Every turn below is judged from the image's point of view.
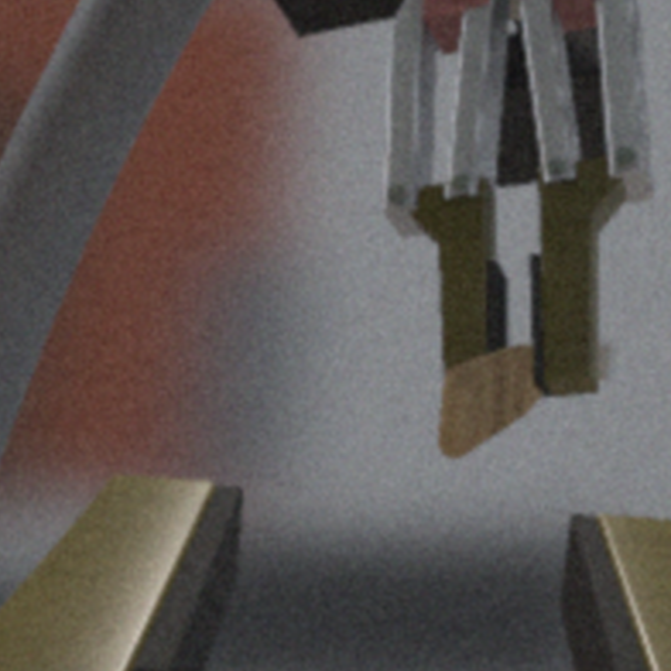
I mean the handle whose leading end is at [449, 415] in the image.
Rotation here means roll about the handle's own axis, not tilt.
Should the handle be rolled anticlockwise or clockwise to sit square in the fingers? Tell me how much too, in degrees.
anticlockwise, 13°
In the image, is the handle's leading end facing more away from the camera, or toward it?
toward
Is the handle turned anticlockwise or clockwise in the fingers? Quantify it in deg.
clockwise, 13°
